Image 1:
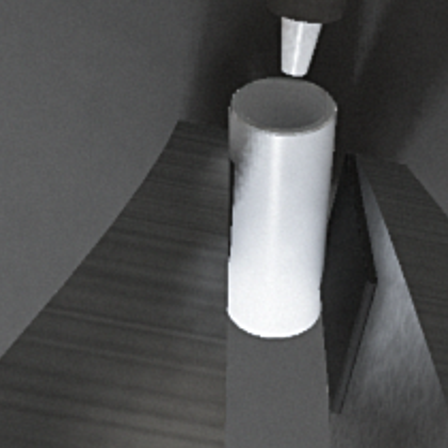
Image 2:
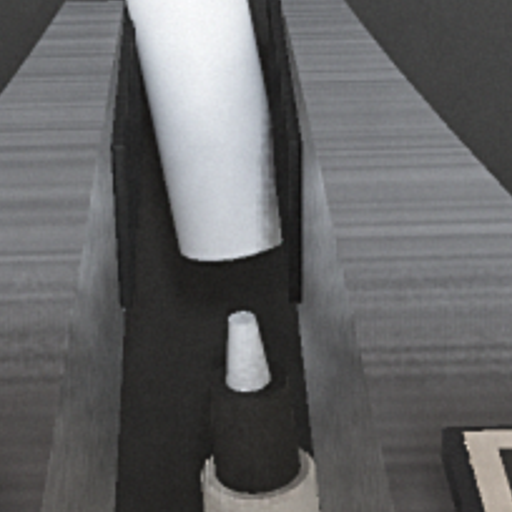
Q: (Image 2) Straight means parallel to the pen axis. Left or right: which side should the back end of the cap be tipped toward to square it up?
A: Right

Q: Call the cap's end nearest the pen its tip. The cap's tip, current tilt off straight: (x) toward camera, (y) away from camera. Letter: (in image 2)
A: x

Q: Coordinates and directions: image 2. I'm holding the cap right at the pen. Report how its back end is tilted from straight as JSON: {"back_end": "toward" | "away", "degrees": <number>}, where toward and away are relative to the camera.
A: {"back_end": "away", "degrees": 8}

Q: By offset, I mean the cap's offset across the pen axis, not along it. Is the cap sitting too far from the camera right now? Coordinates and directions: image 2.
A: Yes

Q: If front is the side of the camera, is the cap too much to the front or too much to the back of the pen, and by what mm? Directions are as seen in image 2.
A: Too much to the back, 5 mm.
